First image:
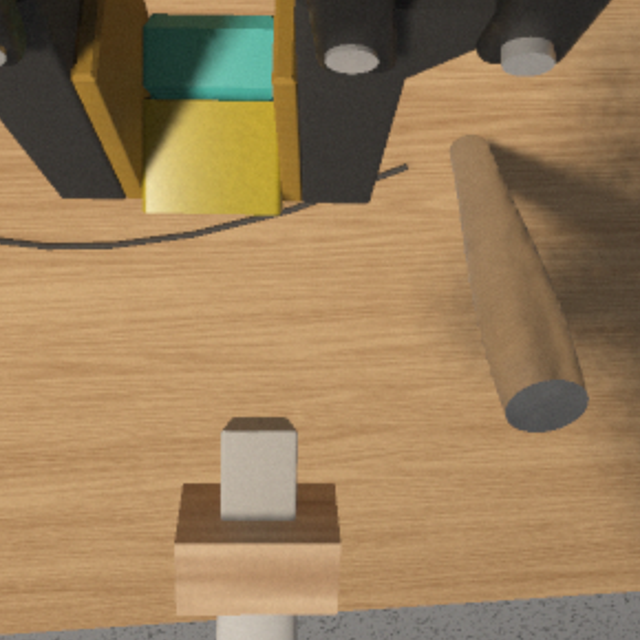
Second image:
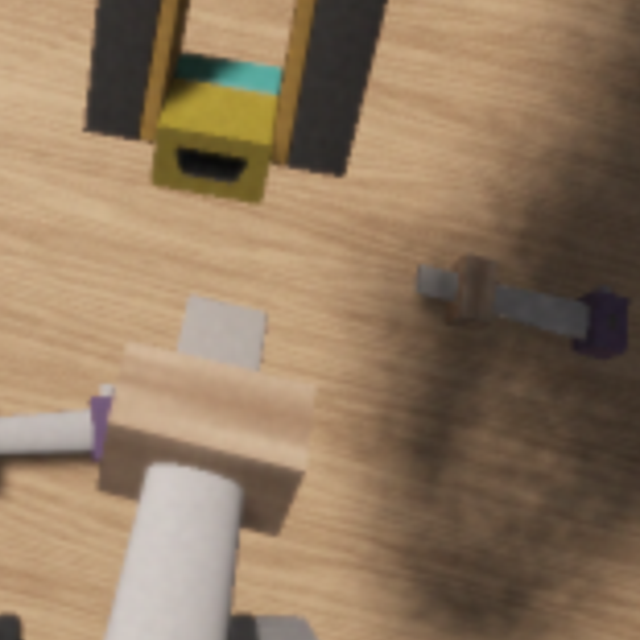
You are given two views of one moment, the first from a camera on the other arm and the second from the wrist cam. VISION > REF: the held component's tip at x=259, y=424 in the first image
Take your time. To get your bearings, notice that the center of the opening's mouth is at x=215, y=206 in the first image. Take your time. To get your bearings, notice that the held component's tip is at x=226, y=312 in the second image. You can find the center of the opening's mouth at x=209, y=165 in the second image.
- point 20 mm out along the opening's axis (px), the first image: x=214, y=361
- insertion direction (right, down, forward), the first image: [0.02, -0.99, -0.11]
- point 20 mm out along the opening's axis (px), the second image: x=190, y=253
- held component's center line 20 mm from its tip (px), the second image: x=200, y=456
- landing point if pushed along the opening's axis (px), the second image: x=248, y=177
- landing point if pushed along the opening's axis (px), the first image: x=262, y=206
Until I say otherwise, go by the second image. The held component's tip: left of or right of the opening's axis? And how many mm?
5.8 mm right
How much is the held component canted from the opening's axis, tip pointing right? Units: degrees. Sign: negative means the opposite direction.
+0.4
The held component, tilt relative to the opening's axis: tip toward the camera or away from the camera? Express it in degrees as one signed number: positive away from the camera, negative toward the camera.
-7.3
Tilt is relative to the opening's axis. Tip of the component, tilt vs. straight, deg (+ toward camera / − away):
7.3°
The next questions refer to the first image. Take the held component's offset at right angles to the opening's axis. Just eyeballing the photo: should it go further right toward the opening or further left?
It should go further left.
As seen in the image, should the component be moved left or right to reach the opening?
Left
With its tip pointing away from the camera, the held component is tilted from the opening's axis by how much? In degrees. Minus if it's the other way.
-7.4
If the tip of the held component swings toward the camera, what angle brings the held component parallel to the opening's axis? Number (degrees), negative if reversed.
-7.4
